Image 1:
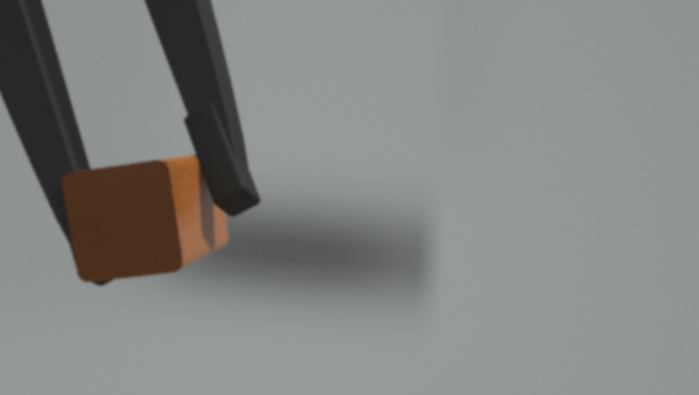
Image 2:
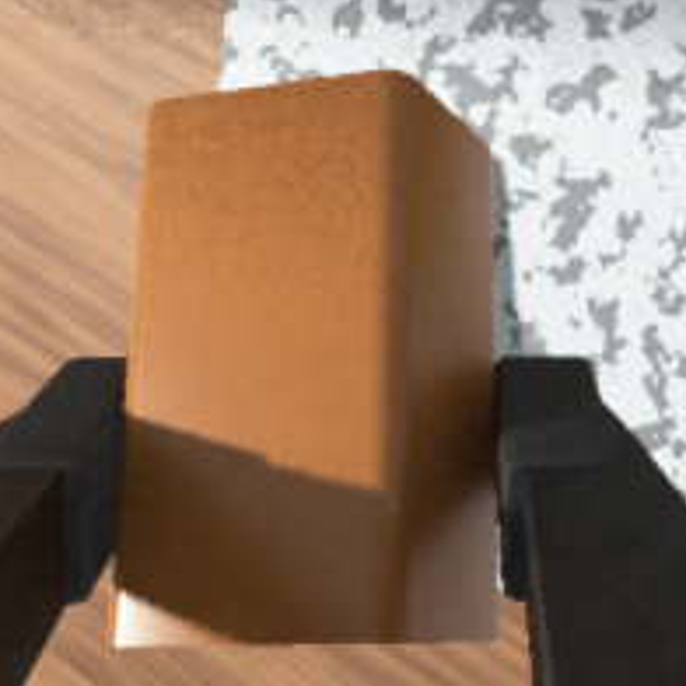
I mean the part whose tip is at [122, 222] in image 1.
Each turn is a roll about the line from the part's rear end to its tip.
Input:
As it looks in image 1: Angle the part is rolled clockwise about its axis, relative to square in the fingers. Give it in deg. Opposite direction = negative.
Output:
20
